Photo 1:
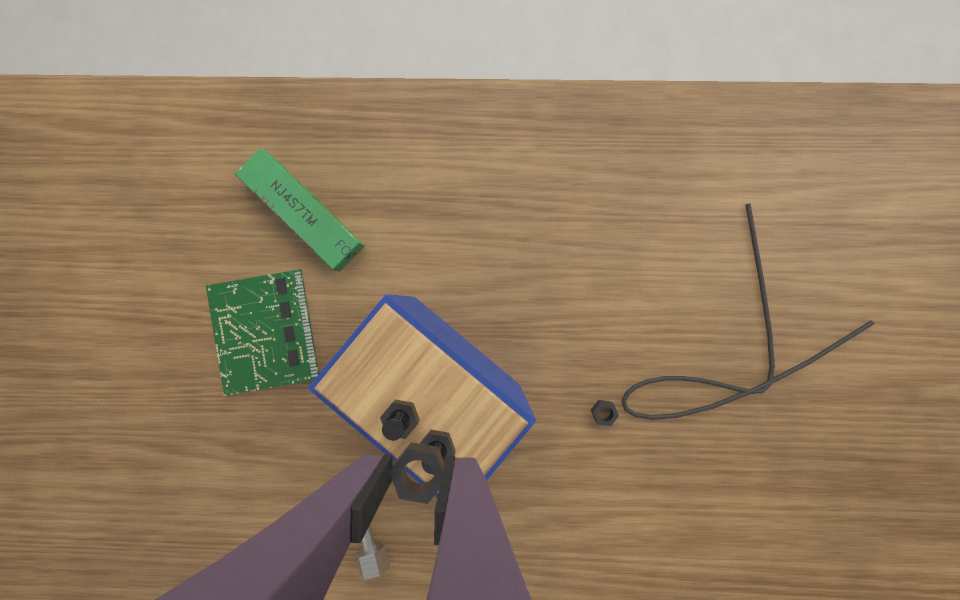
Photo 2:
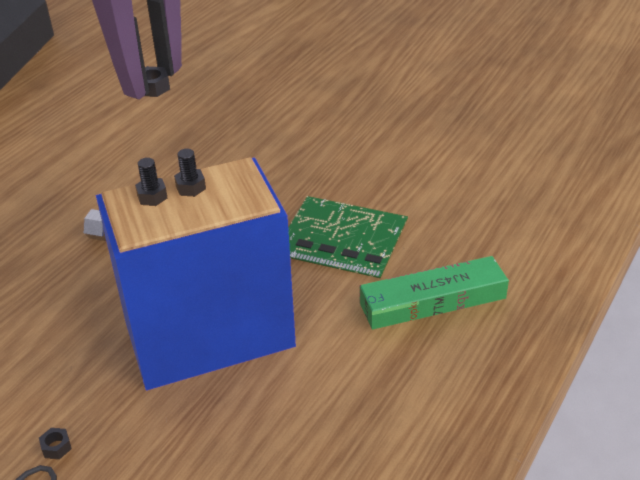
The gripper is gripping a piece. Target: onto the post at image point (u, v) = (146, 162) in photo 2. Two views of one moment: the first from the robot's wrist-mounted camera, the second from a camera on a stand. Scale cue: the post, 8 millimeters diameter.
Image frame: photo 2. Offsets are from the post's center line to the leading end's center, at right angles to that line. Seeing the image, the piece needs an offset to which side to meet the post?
The left
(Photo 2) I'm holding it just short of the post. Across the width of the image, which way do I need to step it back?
To the left.
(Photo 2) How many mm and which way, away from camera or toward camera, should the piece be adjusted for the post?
10 mm away from the camera.
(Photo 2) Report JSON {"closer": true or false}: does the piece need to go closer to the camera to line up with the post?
{"closer": false}
